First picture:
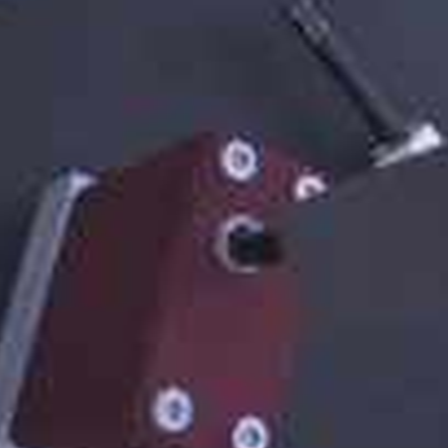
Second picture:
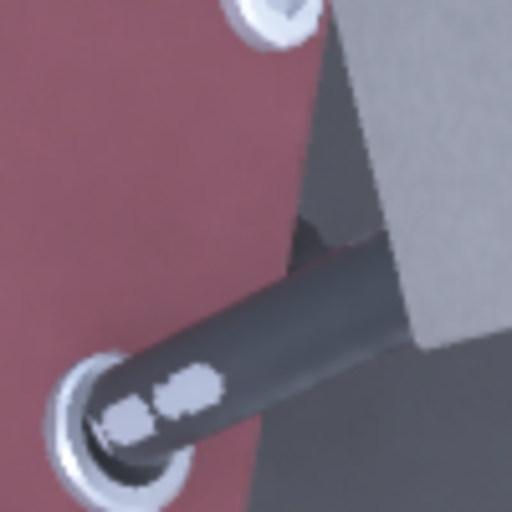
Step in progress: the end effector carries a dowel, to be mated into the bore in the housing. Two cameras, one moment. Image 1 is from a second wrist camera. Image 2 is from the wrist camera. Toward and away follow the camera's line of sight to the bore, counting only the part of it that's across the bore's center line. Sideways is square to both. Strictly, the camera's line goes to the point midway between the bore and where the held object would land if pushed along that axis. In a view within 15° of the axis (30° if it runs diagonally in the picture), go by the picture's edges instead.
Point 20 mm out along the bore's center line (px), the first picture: (320,221)
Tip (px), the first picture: (247,248)
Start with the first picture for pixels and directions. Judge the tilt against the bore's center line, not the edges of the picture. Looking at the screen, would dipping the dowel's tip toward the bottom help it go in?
Yes
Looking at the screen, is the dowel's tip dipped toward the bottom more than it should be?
No
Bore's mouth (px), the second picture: (129,432)
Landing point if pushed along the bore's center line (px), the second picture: (125,417)
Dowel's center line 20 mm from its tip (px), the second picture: (375,294)
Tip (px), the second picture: (130,415)
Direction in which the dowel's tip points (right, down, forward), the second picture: [-0.64, 0.18, 0.75]
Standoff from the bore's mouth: 0.5 mm
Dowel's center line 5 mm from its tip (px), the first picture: (263,246)
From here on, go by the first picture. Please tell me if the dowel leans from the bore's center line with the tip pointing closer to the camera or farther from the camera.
Farther
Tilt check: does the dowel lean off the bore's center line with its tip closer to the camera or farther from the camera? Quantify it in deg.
Farther, 6°
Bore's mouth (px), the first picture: (244,243)
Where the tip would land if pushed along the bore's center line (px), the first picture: (245,248)
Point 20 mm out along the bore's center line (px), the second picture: (355,354)
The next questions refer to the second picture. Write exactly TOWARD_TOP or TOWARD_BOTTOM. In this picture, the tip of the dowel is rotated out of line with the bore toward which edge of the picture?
TOWARD_BOTTOM
